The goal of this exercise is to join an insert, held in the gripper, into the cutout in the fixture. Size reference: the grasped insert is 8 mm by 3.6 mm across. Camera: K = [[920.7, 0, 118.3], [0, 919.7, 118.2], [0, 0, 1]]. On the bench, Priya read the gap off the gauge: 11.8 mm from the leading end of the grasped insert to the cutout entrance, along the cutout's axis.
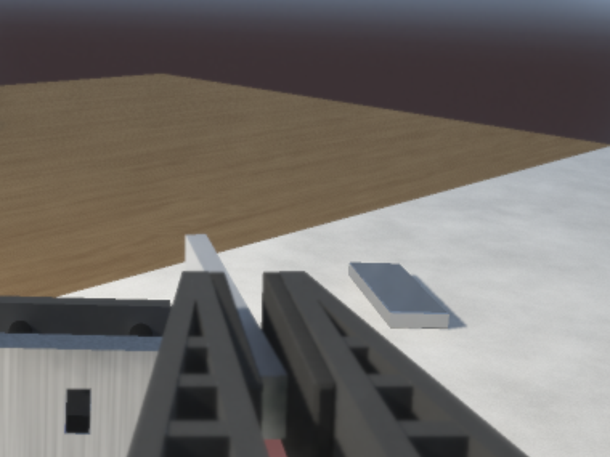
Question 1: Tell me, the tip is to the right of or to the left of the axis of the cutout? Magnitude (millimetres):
Right, 24 mm

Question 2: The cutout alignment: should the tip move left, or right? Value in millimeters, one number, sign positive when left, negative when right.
24

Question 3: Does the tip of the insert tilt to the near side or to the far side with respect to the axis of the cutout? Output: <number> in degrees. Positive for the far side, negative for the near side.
0

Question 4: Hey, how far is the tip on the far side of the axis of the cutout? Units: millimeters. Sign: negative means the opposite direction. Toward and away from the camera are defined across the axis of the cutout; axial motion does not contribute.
-33

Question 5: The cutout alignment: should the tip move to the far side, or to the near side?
Far side
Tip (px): (195, 256)
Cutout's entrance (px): (78, 411)
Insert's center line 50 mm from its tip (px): (259, 384)
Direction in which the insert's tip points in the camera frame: [-0.08, -0.17, 0.98]
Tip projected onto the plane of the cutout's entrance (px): (189, 236)
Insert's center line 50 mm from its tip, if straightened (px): (237, 383)
